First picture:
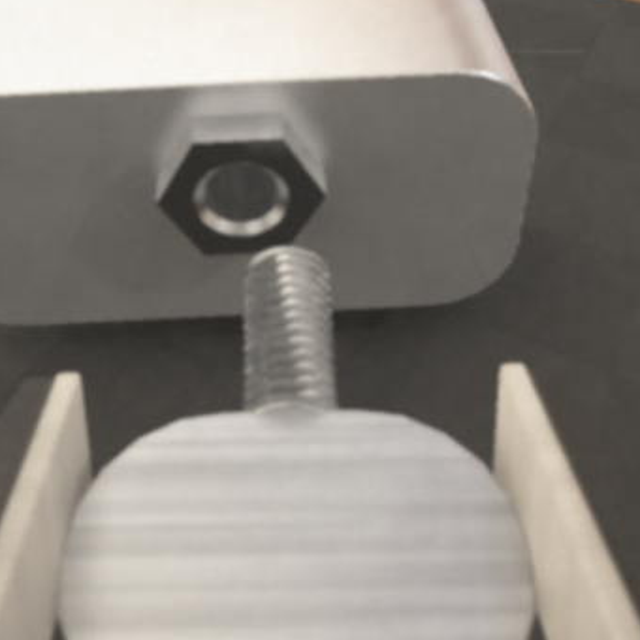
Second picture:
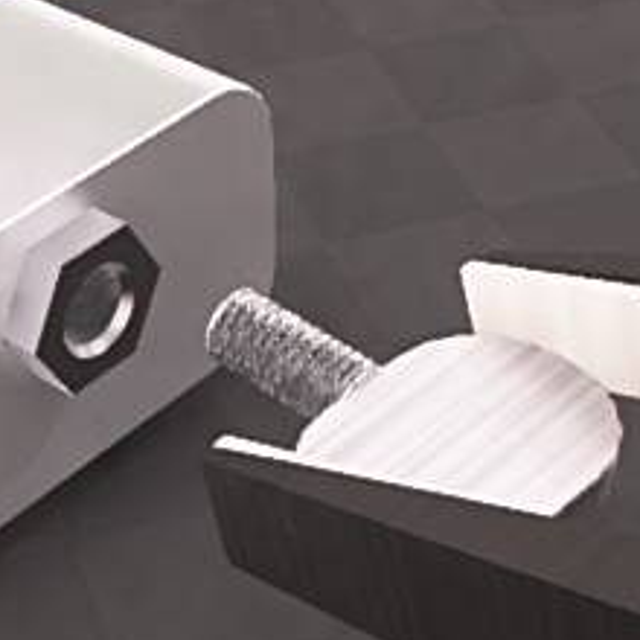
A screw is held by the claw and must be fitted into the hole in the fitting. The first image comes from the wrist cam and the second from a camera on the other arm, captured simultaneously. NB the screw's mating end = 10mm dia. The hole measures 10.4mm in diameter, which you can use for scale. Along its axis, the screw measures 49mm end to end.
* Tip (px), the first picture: (286, 273)
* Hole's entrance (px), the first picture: (241, 199)
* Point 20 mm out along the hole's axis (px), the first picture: (244, 310)
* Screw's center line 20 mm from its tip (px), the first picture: (290, 425)
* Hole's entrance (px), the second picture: (99, 310)
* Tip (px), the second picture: (231, 322)
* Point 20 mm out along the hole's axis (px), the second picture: (220, 372)
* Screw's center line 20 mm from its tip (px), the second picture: (358, 401)
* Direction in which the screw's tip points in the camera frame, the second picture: [-0.73, -0.48, 0.49]
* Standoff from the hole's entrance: 17.4 mm
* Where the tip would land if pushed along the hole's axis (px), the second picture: (126, 270)
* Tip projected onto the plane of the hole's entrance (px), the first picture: (279, 180)
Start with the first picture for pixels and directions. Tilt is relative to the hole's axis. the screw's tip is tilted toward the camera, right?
yes
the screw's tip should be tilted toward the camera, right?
no
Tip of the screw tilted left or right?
Right
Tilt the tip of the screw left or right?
Left
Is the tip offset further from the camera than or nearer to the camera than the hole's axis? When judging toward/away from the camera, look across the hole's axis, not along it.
Nearer
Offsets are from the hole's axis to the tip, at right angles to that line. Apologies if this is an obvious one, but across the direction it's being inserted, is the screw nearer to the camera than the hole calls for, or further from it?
nearer
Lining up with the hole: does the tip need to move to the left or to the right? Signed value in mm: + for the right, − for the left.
-5.2
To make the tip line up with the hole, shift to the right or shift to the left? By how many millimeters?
5.2 mm left
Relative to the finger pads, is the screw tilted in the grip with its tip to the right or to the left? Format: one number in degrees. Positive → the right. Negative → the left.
0.0
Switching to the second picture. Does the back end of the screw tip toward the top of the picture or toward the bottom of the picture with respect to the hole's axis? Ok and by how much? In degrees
4.9° down
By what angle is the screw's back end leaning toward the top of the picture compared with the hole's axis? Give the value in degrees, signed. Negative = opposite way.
-4.9
